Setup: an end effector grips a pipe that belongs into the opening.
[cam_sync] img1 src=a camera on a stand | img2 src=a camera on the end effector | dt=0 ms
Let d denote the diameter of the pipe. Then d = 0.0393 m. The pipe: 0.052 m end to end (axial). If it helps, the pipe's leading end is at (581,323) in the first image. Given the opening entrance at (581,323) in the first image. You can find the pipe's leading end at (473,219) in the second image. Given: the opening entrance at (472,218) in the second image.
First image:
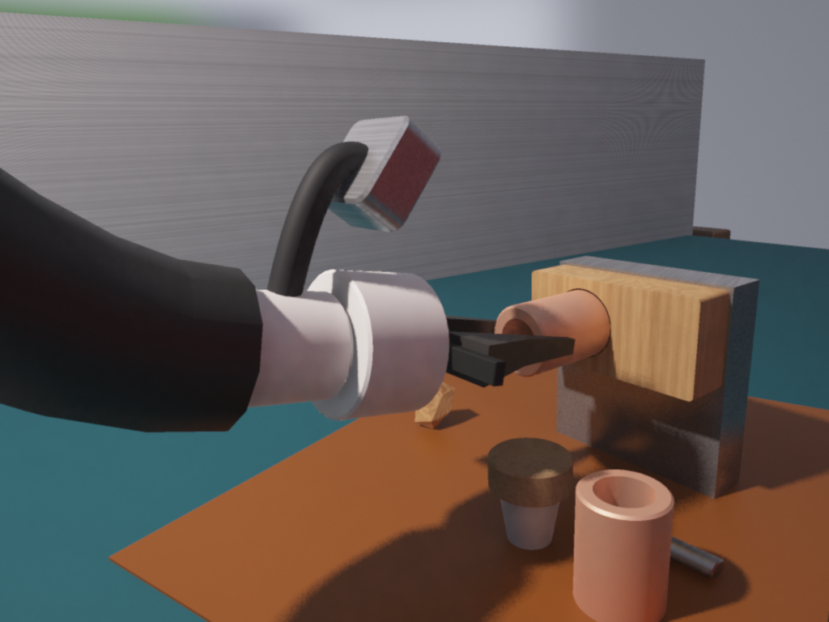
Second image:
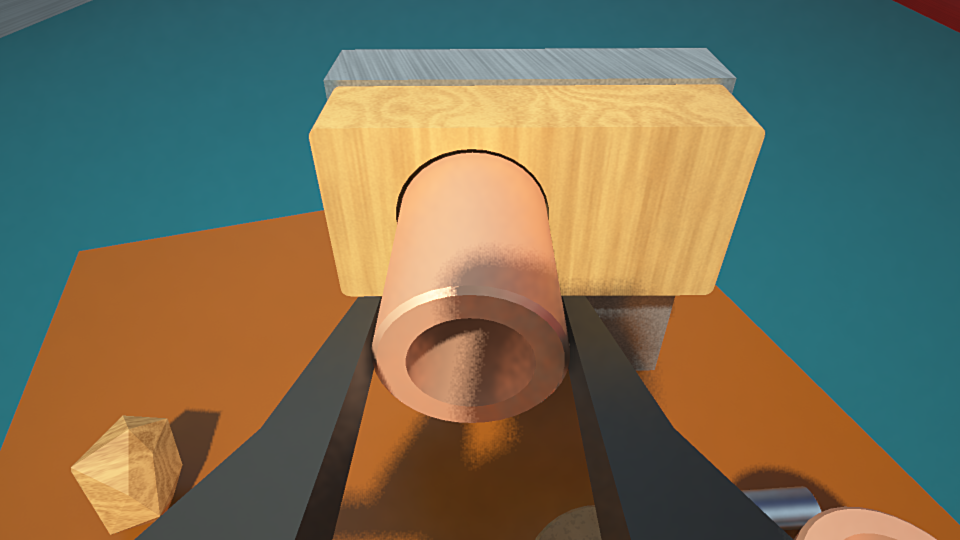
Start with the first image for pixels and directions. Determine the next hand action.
It's lined up and straight, so push it straight in.
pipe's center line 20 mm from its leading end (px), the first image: (558,330)
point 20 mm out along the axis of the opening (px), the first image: (558,329)
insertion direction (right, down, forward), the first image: [0.80, -0.18, 0.57]
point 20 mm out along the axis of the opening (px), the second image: (471,264)
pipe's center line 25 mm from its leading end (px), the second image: (472,278)
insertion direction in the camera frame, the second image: [0.00, -0.62, 0.78]
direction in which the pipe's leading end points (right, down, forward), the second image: [0.00, -0.62, 0.78]
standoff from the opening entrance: 0 mm
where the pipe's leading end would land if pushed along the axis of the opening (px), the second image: (473,218)
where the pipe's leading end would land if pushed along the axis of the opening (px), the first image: (582,323)
